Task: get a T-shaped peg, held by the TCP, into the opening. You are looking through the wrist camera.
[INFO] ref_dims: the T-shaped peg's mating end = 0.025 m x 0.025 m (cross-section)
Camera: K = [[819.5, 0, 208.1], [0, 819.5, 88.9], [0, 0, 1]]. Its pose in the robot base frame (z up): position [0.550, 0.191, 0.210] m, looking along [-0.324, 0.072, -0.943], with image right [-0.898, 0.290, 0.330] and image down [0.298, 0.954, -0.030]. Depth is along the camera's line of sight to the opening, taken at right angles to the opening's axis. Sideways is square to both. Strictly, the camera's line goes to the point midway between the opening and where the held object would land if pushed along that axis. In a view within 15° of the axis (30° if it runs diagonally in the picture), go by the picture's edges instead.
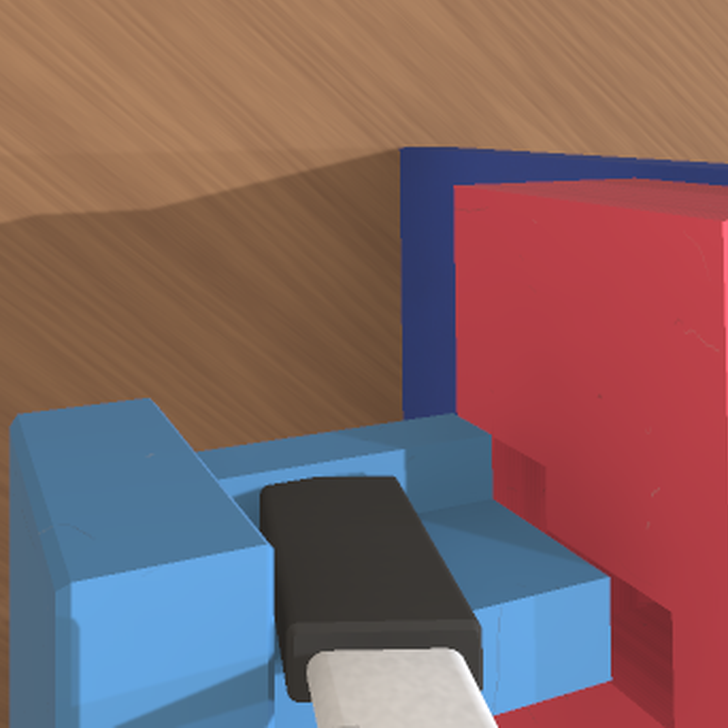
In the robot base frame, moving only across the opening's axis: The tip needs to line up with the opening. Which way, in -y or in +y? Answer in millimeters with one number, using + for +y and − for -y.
5
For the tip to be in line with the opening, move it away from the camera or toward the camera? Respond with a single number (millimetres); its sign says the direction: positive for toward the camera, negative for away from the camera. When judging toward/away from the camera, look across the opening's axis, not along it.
-3
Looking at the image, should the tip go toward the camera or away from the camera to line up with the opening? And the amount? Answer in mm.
away, 3 mm
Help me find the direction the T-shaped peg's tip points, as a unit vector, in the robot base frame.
[-0.95, 0.30, 0.00]
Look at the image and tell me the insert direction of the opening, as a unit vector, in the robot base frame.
[-0.95, 0.30, 0.00]
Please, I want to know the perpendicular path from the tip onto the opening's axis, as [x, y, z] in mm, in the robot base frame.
[1.7, 5.3, -0.3]
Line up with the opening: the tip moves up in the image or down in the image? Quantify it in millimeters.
down, 4 mm
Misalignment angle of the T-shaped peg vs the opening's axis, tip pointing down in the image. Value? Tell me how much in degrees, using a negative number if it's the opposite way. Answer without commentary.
0
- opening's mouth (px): (572, 598)
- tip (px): (522, 563)
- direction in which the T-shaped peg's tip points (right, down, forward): [0.94, 0.00, 0.33]
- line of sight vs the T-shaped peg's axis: 55°
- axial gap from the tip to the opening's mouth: 7 mm
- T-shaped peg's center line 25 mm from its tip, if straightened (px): (324, 608)
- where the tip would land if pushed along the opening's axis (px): (573, 551)
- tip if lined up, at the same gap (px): (521, 611)
